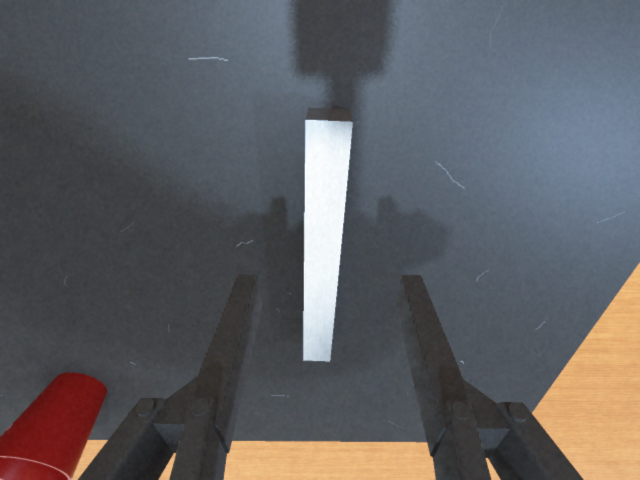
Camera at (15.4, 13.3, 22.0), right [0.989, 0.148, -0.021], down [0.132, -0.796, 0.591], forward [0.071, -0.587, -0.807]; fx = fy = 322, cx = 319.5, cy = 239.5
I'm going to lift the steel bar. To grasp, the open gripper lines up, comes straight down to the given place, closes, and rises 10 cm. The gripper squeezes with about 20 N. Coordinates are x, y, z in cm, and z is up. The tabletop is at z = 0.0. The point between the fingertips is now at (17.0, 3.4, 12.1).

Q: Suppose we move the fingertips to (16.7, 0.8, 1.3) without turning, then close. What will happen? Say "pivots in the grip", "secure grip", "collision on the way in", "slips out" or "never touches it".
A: pivots in the grip

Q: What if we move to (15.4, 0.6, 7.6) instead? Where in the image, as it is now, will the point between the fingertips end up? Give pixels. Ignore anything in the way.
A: (294, 266)

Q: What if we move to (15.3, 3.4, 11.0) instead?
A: (291, 269)
